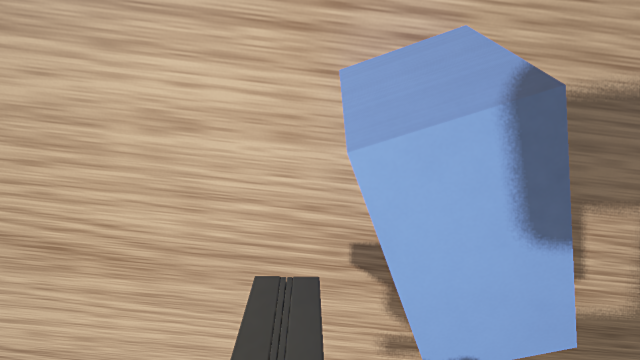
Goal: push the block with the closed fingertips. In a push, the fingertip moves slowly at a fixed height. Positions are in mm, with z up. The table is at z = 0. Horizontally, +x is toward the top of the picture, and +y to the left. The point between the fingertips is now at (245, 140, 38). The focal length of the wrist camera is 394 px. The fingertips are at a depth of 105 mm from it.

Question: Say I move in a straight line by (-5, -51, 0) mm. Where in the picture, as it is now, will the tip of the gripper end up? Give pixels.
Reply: (475, 305)

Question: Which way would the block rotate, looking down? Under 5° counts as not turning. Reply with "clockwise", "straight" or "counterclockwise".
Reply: counterclockwise
